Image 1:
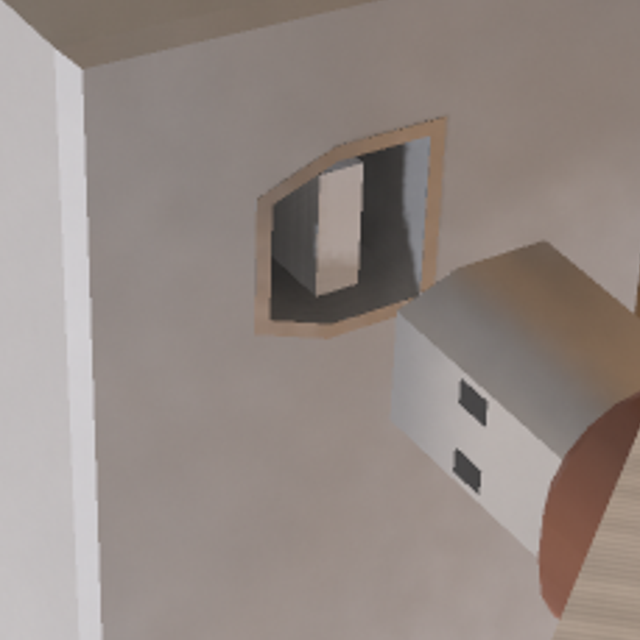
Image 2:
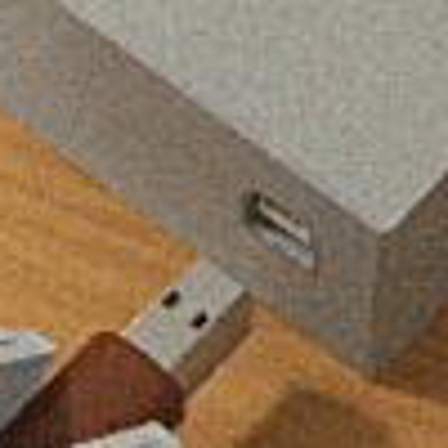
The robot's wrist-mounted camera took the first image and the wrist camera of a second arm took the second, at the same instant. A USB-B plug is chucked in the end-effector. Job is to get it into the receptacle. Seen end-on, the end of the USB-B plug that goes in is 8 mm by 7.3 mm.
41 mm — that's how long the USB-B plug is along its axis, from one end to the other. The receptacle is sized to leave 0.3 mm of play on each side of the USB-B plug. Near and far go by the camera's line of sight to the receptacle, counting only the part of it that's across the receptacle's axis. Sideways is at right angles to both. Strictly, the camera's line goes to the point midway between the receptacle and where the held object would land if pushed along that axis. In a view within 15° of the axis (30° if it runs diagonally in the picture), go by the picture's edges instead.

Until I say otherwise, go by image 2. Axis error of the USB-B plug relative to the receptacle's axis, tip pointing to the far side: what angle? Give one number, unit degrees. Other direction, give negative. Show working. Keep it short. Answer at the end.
If it were straight, the USB-B plug would be seen about 68° from end-on
It's seen about 68° from end-on
Its rear end leans 68 - 68 = 0°
Answer: 0

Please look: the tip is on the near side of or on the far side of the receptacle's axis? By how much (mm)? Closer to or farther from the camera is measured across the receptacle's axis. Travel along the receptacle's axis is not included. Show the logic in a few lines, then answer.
Image 2: tip at [223, 288], receptacle at [279, 228]
Image 1: tip at [463, 338], receptacle at [349, 239]
Let g be the gap along the axis, d the offset away from image 2's camera, and s the offset to the right in image 2
s ≈ 0.1 mm
In image 2 it looks 7.8 mm out along the axis: 0.92 g + 0.39 d = 7.8
In image 1 it looks -0.1 mm across the axis (down is positive): -0.52 d - 0.85 s = -0.1
Solving: g = 8.5 mm, d = 0.0 mm
Answer: 0.0 mm
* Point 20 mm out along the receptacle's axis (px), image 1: [628, 488]
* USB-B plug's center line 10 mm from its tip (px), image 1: [607, 466]
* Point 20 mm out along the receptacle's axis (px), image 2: [145, 369]
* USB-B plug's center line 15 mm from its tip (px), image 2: [121, 395]
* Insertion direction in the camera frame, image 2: [0.65, -0.68, 0.32]
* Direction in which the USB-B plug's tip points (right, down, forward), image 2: [0.65, -0.68, 0.32]
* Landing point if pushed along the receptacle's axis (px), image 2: [279, 228]
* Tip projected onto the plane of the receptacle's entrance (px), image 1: [351, 238]
